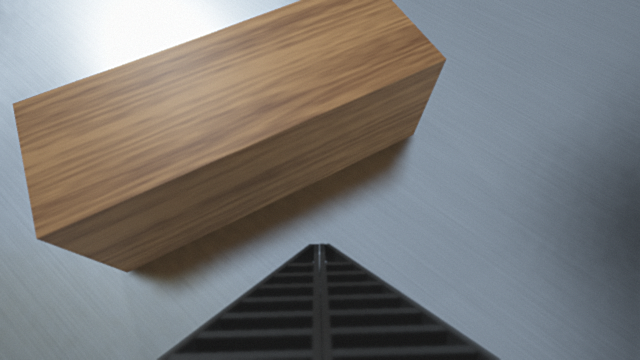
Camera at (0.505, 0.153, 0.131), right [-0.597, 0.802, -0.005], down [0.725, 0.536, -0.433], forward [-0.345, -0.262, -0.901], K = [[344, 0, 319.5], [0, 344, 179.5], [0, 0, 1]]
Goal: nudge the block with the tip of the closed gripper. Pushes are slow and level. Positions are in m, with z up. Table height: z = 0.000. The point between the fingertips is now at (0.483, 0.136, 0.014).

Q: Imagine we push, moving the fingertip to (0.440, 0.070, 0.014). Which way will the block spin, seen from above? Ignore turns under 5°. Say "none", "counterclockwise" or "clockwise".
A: counterclockwise
